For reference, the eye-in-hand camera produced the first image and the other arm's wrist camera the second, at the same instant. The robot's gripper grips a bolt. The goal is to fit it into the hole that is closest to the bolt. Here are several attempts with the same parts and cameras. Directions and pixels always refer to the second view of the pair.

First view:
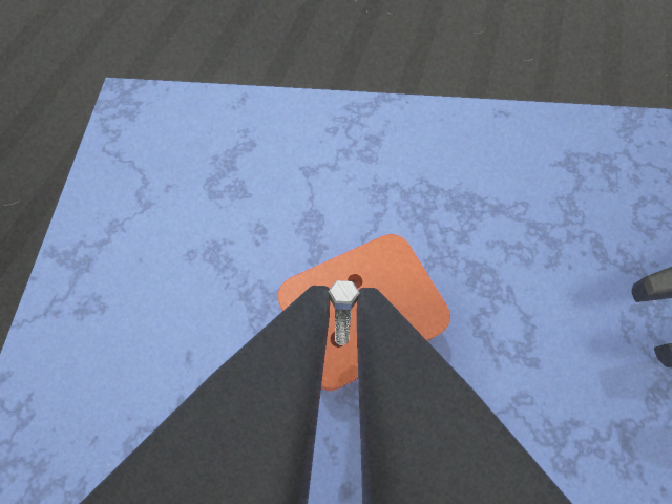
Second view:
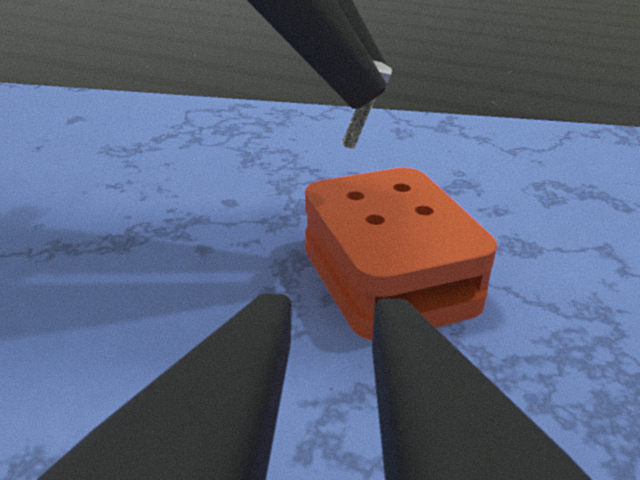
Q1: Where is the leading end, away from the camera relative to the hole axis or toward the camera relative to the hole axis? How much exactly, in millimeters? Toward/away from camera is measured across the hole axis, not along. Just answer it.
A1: toward, 0.5 mm

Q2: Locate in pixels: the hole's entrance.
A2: (355, 195)

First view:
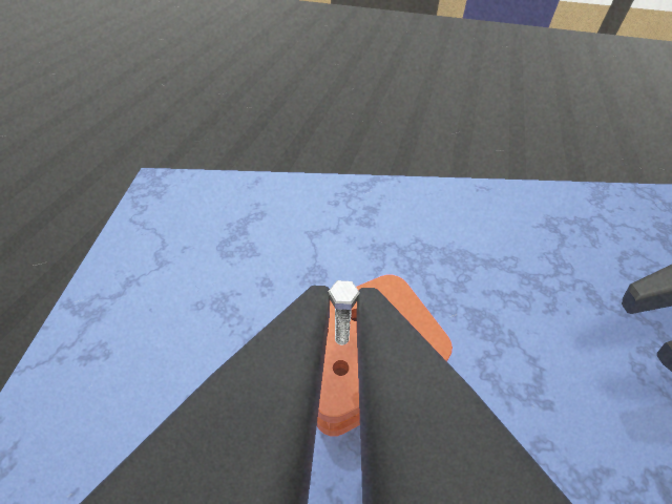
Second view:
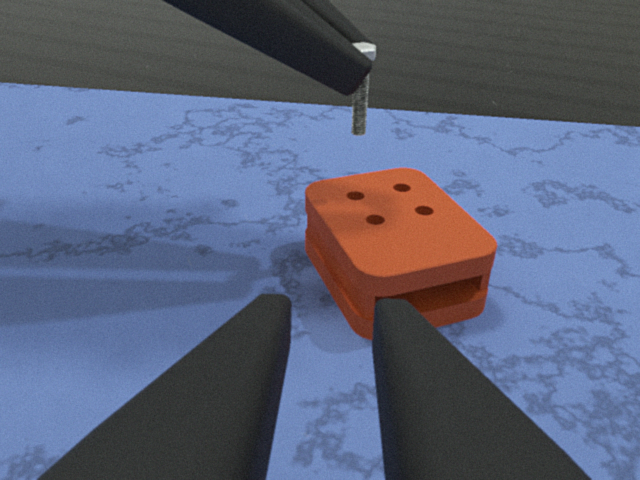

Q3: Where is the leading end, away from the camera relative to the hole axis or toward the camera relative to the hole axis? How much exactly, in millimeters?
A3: 0.0 mm

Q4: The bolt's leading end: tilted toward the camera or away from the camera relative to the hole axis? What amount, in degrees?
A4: 0 degrees

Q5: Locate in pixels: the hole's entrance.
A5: (355, 195)
